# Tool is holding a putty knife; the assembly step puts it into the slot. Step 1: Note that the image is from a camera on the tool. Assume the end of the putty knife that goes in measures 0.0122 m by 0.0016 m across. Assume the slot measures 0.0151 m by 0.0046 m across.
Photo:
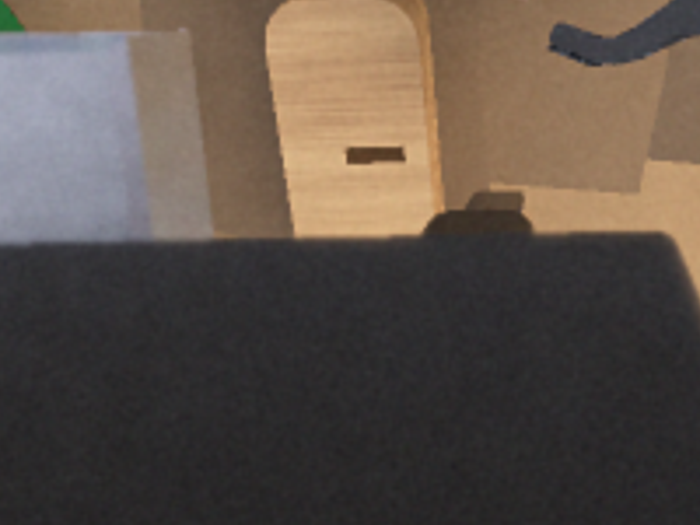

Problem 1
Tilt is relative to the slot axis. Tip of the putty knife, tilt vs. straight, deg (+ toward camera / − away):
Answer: -10°
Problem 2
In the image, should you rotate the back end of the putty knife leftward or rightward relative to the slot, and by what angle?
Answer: Rightward, 6°
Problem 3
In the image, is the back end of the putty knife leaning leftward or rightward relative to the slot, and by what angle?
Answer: Leftward, 6°
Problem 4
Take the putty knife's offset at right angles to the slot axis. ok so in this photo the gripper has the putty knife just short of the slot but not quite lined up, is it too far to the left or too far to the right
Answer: too far to the right
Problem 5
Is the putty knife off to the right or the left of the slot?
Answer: It's off to the right.
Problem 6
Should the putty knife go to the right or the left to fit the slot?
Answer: It should go to the left.
